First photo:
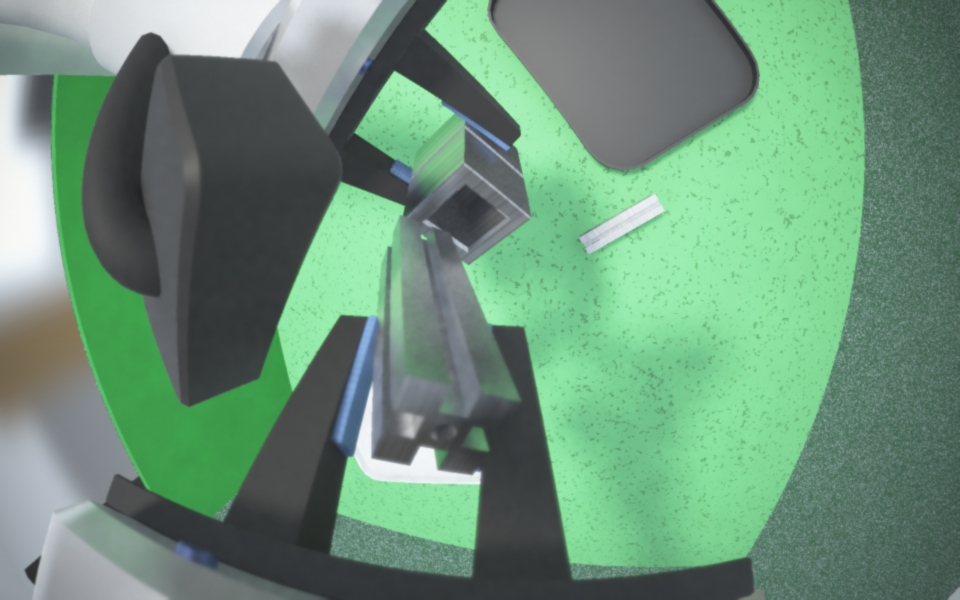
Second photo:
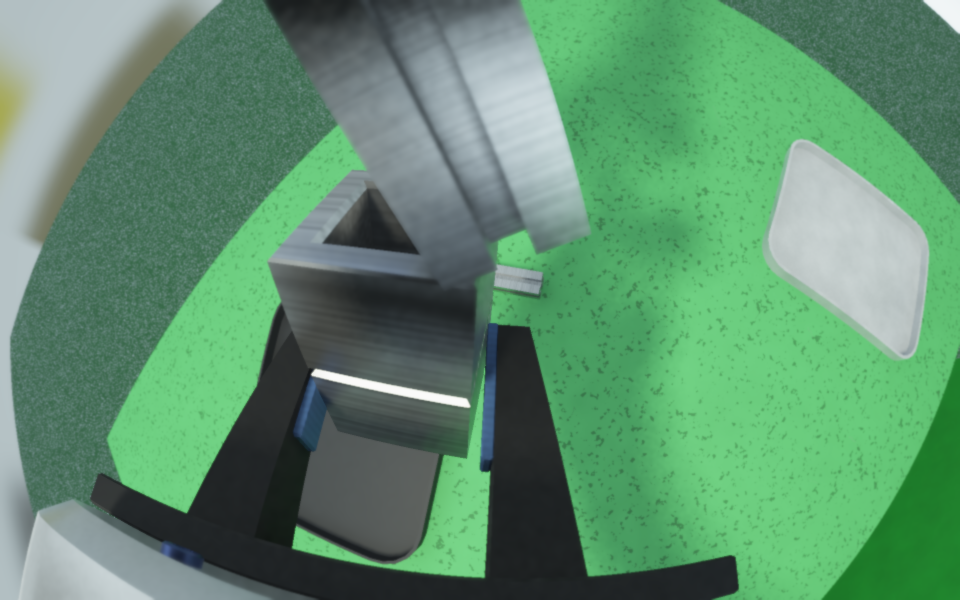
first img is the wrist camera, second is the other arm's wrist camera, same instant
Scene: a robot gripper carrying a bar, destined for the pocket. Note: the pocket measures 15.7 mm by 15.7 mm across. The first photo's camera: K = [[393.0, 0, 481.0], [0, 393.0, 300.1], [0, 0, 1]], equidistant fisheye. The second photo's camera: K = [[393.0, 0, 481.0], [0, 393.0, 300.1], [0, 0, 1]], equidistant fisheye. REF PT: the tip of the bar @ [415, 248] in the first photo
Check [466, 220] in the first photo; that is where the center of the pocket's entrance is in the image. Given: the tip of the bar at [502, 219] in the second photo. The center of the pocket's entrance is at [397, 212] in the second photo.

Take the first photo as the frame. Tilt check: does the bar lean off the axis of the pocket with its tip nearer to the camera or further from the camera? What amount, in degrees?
Further, 24°

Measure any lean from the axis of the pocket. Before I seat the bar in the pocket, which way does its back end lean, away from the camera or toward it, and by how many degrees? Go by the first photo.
Toward the camera, by 24 degrees.

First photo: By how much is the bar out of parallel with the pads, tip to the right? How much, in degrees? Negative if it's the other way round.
-15

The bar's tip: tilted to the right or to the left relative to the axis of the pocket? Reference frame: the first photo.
Left

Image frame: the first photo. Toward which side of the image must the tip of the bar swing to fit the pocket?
Right

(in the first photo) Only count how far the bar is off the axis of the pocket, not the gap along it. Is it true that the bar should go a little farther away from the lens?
No

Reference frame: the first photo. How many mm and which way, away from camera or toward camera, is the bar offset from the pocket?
8 mm away from the camera.

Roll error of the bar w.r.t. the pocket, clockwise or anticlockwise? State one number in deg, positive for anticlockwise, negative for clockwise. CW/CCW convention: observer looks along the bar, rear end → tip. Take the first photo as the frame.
+17

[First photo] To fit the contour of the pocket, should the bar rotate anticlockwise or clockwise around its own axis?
Clockwise

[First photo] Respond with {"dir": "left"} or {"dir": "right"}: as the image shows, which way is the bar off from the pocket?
{"dir": "left"}

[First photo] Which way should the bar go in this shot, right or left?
It should go right.

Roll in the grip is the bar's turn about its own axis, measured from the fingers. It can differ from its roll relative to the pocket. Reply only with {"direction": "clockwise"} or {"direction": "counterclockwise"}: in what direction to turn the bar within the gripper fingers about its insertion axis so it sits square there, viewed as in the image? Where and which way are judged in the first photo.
{"direction": "counterclockwise"}
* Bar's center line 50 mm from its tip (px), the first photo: [429, 348]
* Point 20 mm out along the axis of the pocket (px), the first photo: [466, 272]
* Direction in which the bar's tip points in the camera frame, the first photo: [-0.20, -0.45, 0.87]
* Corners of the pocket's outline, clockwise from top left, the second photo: [366, 183], [466, 191], [440, 253], [319, 238]
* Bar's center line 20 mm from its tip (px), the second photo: [423, 46]
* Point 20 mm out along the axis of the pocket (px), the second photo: [390, 61]
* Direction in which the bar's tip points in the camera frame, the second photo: [0.36, 0.63, 0.69]
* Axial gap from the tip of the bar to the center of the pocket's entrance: 4 mm
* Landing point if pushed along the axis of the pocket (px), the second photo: [498, 252]
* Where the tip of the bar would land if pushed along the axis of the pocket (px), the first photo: [416, 237]

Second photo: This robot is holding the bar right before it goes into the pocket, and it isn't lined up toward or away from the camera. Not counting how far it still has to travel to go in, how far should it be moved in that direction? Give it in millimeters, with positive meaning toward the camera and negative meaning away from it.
-9 mm

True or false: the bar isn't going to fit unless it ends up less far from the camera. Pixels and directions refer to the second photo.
False
